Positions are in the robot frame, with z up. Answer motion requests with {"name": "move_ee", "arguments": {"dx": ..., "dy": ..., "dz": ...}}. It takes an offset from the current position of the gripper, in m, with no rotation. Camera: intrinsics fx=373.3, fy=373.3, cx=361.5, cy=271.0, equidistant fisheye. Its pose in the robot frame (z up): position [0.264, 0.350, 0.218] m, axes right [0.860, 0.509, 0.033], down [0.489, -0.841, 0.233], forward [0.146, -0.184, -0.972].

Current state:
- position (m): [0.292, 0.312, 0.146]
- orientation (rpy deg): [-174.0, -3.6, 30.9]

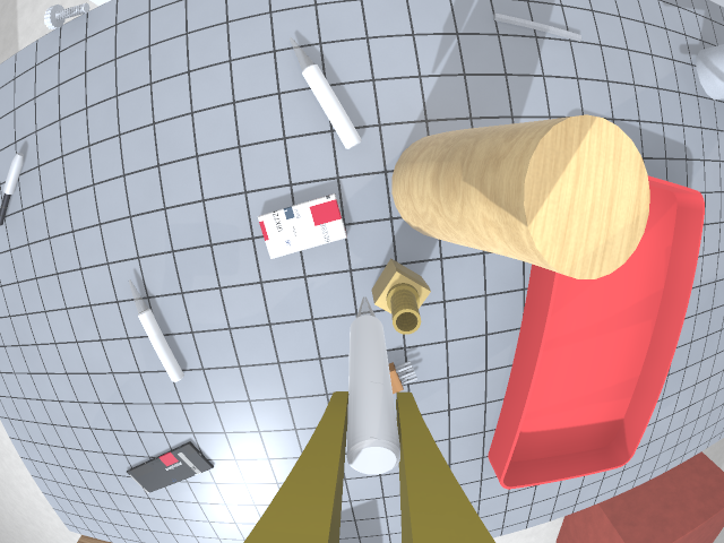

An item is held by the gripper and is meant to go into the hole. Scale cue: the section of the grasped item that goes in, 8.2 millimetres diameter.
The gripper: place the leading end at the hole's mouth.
{"name": "move_ee", "arguments": {"dx": 0.029, "dy": -0.008, "dz": -0.032}}
